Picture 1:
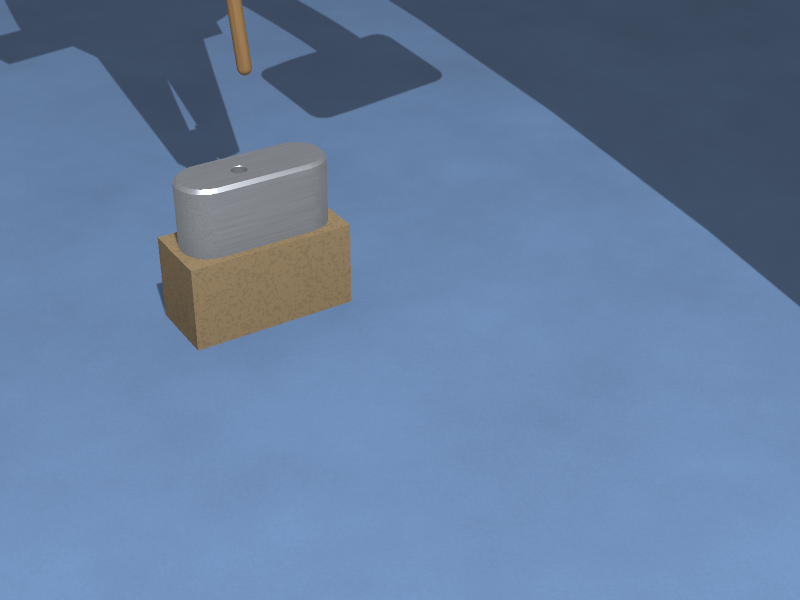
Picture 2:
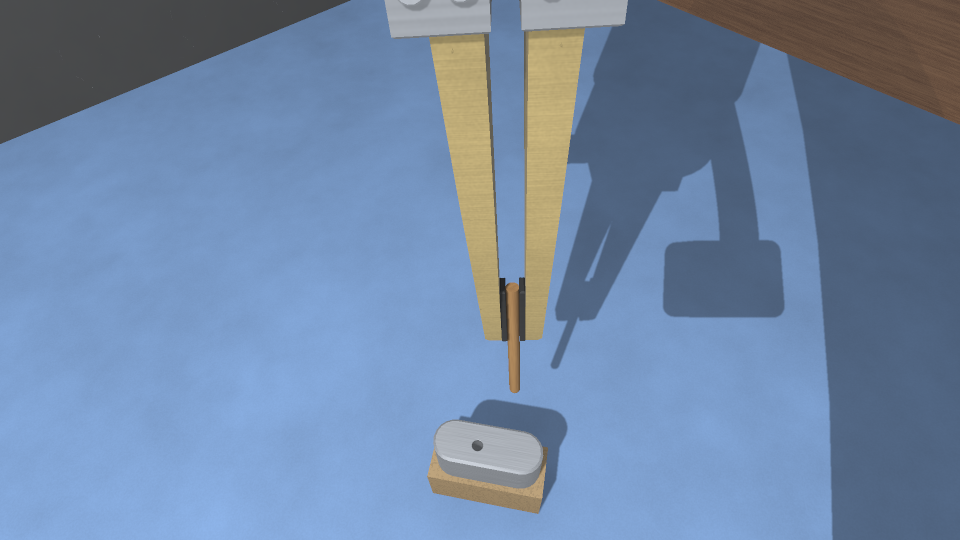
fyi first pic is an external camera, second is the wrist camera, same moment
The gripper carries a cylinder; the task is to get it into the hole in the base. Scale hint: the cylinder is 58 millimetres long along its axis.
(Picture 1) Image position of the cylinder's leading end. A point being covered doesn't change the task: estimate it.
[245, 74]

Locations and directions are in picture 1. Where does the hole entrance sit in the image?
[238, 169]

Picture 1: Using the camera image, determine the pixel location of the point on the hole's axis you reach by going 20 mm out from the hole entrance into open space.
[234, 99]

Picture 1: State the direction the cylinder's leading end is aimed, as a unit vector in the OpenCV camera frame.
[0.10, 0.88, 0.47]

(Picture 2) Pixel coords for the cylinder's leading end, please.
[514, 390]

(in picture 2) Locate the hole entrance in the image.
[477, 445]

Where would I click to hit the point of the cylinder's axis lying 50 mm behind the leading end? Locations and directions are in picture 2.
[512, 304]

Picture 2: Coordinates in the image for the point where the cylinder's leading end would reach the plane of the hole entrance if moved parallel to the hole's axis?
[513, 410]

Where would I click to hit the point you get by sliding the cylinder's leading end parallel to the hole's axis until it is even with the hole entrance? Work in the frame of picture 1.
[249, 136]

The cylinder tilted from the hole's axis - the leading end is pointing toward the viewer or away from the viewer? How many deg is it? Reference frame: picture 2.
toward, 7°

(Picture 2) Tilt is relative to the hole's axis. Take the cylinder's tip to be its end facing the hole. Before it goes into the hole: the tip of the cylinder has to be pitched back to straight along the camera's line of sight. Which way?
Away from the lens

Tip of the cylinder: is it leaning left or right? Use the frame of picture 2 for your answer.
Right.

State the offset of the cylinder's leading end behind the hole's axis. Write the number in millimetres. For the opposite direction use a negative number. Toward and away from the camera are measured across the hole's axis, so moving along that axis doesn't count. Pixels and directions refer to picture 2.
14.7
